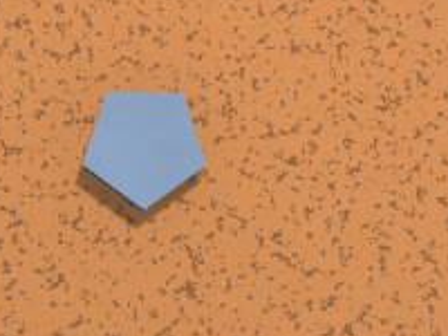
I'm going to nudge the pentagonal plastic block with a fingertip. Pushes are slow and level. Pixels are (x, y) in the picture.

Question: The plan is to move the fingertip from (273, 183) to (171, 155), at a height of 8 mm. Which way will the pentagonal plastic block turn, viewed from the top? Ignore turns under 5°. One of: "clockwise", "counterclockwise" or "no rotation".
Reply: no rotation

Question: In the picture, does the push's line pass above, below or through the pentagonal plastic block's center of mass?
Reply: Through it

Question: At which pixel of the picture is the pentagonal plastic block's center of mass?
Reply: (143, 146)

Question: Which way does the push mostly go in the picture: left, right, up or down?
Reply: left
